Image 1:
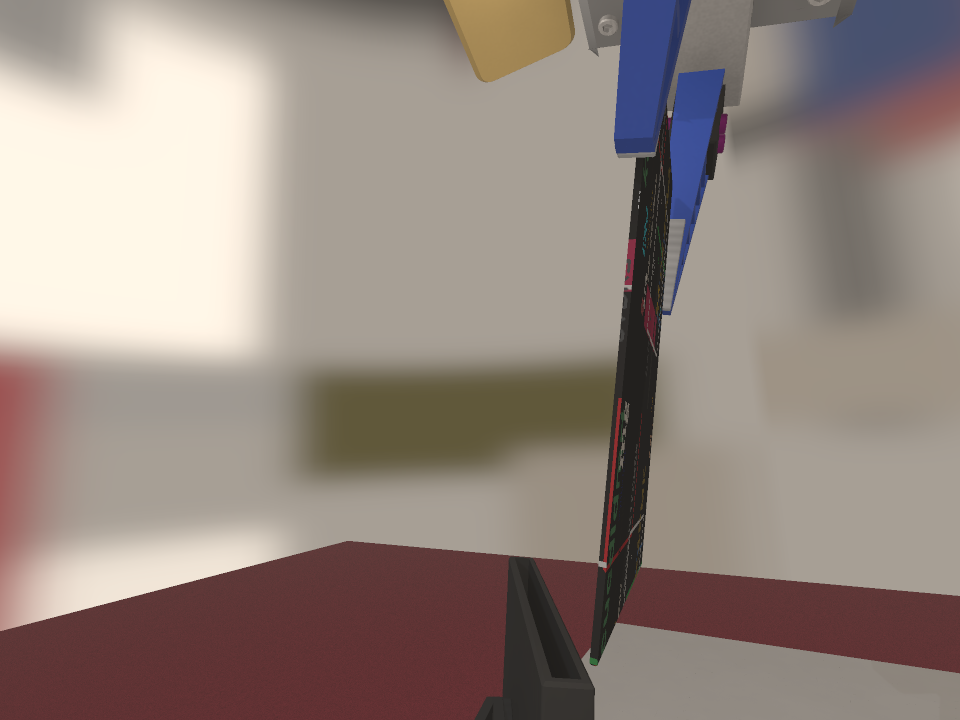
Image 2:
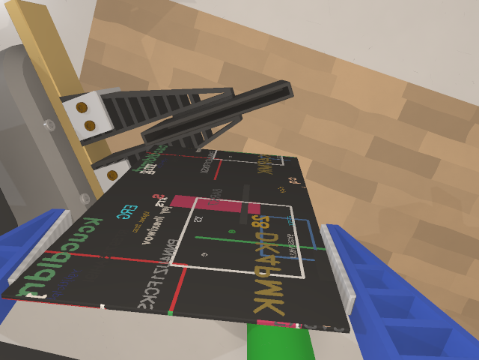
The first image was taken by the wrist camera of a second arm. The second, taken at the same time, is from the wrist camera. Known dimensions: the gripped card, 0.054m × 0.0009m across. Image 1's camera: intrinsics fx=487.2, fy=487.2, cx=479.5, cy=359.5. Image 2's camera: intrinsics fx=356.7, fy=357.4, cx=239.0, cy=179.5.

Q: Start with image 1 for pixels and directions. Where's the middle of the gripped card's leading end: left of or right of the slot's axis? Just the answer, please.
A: right
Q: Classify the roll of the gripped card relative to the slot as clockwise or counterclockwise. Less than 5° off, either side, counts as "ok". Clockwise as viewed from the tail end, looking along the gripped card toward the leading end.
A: clockwise
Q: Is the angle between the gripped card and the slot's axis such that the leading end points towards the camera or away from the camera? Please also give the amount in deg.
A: away, 2°
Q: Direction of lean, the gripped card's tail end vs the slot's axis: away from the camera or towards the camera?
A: towards
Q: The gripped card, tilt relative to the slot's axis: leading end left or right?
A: left
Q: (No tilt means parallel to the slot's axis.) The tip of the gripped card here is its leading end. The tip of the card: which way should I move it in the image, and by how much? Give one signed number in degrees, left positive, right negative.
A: -4°
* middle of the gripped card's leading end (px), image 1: (623, 599)
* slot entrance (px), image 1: (536, 597)
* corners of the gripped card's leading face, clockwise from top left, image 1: (636, 565), (641, 566), (599, 662), (591, 660)
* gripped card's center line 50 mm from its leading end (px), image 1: (648, 301)
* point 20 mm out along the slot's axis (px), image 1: (541, 472)
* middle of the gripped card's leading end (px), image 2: (225, 151)
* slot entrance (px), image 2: (215, 115)
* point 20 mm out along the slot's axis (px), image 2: (208, 122)
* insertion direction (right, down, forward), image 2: [0.04, -0.29, 0.96]
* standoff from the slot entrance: 0.7 mm
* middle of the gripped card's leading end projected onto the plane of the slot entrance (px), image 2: (225, 151)
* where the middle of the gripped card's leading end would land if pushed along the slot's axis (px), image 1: (623, 604)
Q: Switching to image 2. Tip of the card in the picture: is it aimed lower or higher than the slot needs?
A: higher
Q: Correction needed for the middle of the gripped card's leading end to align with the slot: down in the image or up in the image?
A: up
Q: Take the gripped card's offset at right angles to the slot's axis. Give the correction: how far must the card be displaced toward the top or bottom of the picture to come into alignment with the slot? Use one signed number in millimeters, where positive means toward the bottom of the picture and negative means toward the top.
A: -13.5 mm
